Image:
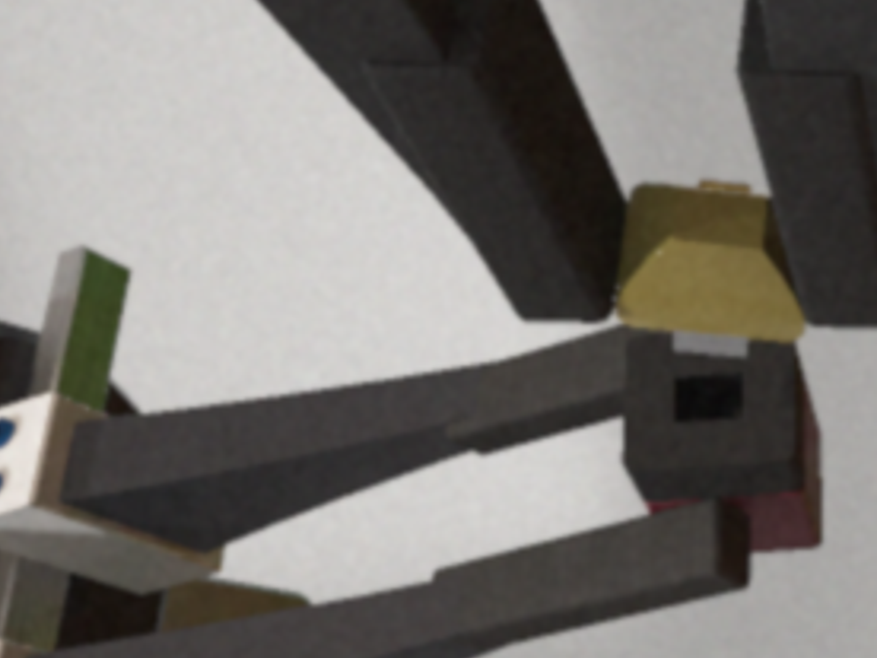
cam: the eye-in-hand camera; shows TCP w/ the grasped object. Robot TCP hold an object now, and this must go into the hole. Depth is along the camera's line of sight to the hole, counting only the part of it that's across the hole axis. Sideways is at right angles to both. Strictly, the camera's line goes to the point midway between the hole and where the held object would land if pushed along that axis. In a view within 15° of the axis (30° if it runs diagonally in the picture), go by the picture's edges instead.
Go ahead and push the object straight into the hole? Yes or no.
No. Swing the object's tail end 7 degrees left and 14 degrees away from the camera, pivoting on its tip. Turn it 5 degrees counterclockwise, as seen from its tail end. Shift the object 3.0 mm left and 0.7 mm towards the camera. Then guide it straight in.
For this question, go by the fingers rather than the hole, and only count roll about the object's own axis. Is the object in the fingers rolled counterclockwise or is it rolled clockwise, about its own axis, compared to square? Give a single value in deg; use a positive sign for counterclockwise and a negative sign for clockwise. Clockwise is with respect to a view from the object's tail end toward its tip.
-1
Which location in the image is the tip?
[712, 330]
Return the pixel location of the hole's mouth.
[709, 396]
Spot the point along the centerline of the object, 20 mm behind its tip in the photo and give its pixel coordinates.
[717, 267]
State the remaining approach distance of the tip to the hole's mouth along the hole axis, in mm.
13.2 mm
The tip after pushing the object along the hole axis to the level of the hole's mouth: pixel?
[731, 383]
